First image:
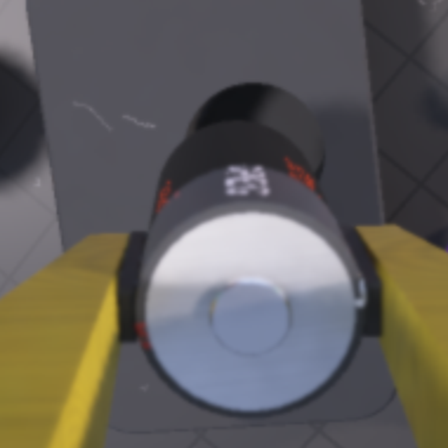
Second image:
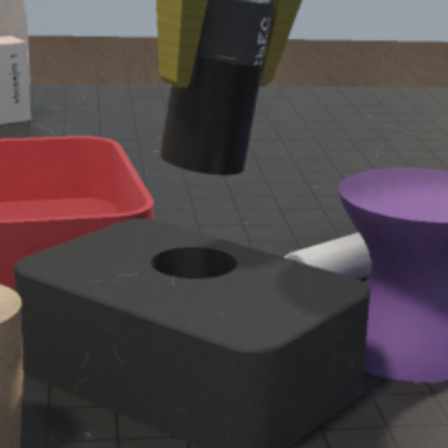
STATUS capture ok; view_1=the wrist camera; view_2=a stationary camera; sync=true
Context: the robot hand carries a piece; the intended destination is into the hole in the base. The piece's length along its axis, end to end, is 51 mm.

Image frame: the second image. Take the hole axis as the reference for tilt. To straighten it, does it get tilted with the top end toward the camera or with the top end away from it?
Top toward
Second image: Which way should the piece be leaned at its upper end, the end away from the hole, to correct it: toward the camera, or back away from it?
Toward the camera
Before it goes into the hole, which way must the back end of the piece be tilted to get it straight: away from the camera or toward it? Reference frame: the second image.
The back end must be tilted 2.2° toward the camera.
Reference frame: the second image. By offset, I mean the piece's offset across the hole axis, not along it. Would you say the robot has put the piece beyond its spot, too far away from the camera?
No
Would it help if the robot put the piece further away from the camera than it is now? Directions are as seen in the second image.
Yes
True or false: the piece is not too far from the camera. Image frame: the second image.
True
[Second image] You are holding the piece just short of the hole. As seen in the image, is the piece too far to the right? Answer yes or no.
Yes
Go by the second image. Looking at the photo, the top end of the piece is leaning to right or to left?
right
